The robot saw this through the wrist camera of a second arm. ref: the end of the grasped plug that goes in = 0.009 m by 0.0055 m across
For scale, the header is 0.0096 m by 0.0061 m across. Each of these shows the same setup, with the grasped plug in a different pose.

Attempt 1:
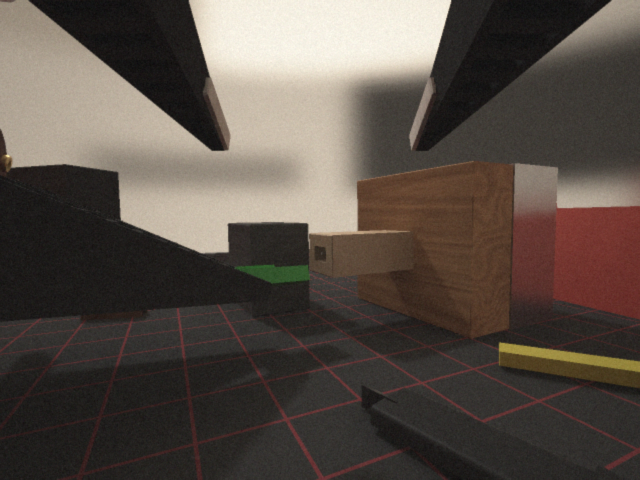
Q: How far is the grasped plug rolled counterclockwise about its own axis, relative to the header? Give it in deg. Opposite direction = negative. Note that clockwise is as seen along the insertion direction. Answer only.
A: 18
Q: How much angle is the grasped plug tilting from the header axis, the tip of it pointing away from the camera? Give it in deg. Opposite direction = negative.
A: 5
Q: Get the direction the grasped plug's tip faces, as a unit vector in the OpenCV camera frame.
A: [0.84, -0.01, 0.54]
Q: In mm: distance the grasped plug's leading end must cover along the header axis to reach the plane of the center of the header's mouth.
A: 8.9 mm

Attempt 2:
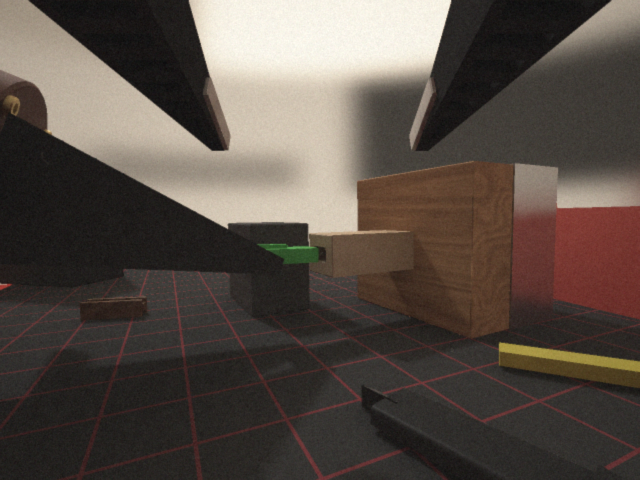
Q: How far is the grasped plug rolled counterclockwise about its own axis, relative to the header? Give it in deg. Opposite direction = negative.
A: 0
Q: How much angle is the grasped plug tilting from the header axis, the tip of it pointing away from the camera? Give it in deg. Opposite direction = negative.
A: 2
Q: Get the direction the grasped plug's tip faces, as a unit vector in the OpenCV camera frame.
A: [0.87, -0.02, 0.49]
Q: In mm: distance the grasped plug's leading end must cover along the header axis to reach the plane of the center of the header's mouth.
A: 1.9 mm

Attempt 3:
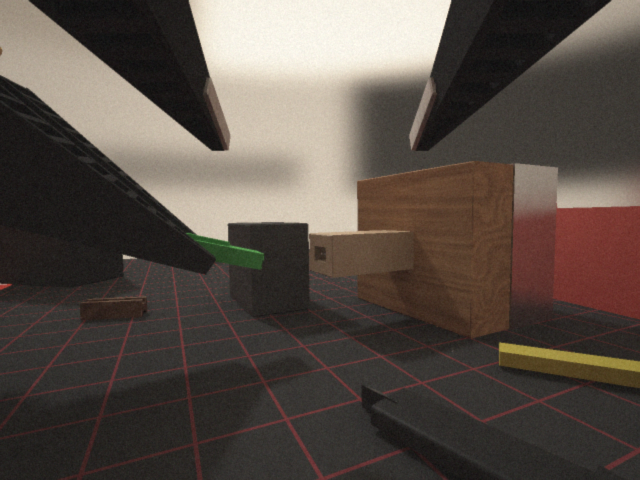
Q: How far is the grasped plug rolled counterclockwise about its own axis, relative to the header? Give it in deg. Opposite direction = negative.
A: -2
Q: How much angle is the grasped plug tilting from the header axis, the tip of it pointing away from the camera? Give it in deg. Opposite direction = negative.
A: 0
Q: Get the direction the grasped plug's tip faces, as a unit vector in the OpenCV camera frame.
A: [0.87, 0.21, 0.44]
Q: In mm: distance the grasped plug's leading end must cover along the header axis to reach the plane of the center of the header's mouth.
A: 25.2 mm

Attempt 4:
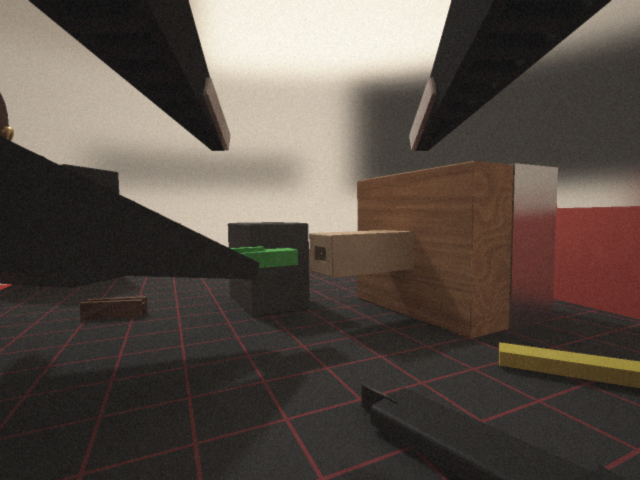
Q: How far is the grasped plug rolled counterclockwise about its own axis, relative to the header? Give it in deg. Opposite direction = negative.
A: 0
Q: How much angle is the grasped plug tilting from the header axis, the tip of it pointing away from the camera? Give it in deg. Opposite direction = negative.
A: 0
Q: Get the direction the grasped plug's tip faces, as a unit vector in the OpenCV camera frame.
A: [0.88, -0.04, 0.47]
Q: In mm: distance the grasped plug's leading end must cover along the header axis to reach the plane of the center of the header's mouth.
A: 11.2 mm

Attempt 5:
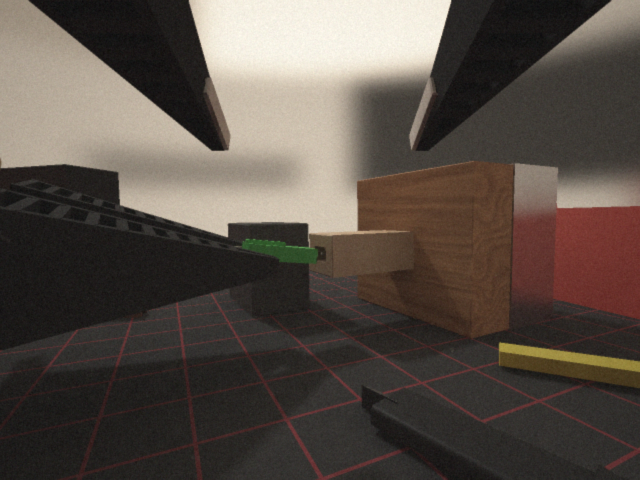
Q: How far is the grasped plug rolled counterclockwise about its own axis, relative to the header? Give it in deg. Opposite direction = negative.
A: 0
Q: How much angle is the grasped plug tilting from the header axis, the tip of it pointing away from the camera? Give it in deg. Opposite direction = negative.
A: -3
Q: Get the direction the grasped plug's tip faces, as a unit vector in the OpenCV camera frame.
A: [0.90, 0.08, 0.42]
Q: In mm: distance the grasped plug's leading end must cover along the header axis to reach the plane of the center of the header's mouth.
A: 4.3 mm

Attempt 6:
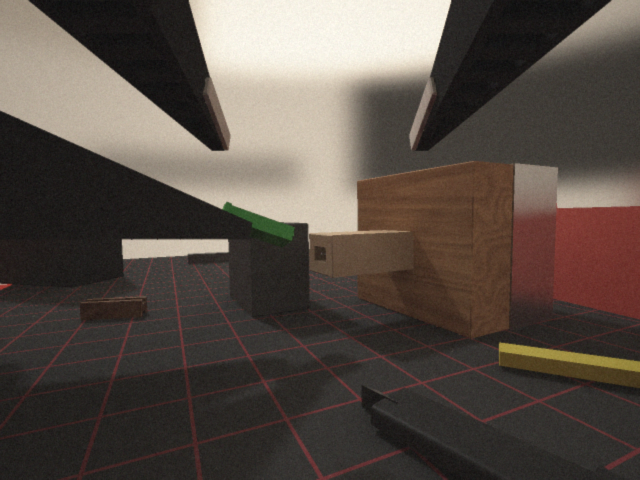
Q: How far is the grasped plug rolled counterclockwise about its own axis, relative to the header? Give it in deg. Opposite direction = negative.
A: 21
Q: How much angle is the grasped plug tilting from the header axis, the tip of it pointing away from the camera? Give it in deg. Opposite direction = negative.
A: -5
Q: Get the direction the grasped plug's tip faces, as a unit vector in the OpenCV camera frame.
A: [0.88, 0.31, 0.36]
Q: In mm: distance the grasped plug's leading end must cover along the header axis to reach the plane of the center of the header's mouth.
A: 12.9 mm

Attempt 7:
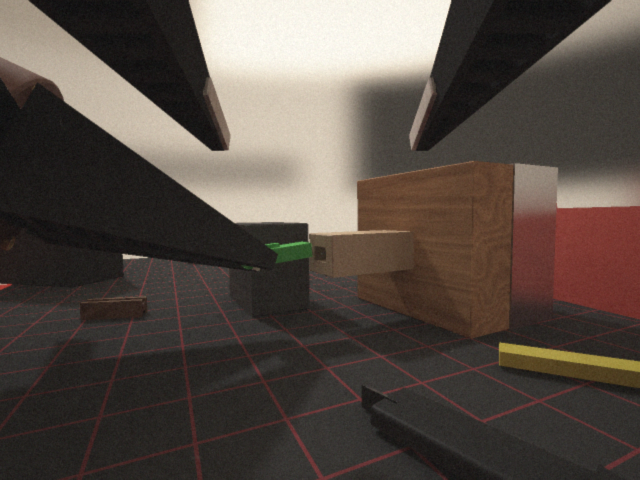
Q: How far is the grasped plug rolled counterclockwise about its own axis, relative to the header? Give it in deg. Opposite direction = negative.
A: 1
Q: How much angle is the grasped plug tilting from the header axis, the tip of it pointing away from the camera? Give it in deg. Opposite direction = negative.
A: -4
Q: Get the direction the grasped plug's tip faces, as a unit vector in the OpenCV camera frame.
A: [0.90, -0.14, 0.42]
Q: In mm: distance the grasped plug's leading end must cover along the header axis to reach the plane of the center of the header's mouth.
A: 3.2 mm

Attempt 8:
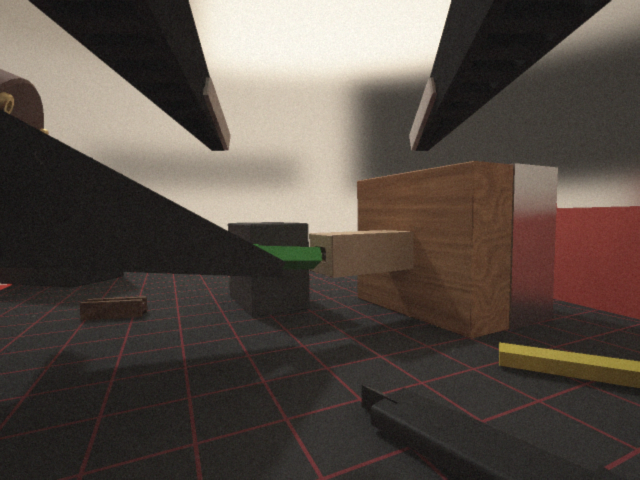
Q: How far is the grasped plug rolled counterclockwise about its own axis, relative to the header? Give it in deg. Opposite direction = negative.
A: 29
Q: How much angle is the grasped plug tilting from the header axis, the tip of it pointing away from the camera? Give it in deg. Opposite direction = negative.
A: -2
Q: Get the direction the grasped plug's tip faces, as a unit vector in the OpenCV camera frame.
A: [0.90, 0.03, 0.43]
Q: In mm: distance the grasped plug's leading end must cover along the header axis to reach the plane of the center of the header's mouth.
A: 2.5 mm
